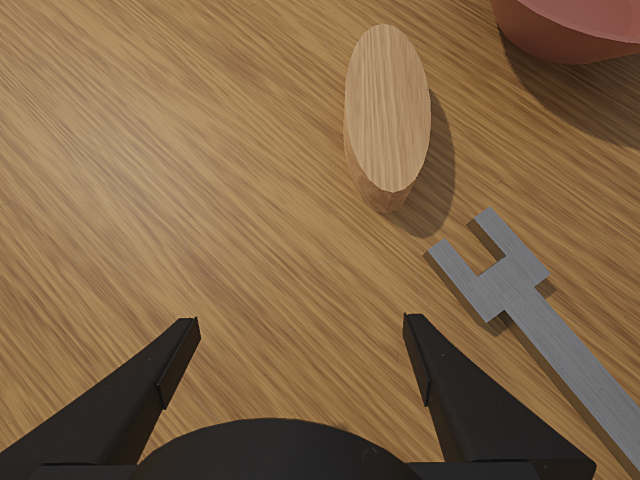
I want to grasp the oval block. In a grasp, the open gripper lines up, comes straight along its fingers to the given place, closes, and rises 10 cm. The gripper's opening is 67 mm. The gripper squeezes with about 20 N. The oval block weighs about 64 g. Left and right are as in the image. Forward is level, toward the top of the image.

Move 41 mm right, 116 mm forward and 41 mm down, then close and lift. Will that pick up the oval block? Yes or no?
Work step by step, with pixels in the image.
Open fingertips: (323, 107) and (451, 103)
Their height above the table: 30 mm
Way in: clear.
The fingers overlap it by 1 mm from their tips.
They meet a corner or a slope.
That's too steep for friction to hold.
Answer: No

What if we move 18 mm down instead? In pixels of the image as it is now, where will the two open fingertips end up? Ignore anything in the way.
(216, 330) and (393, 327)
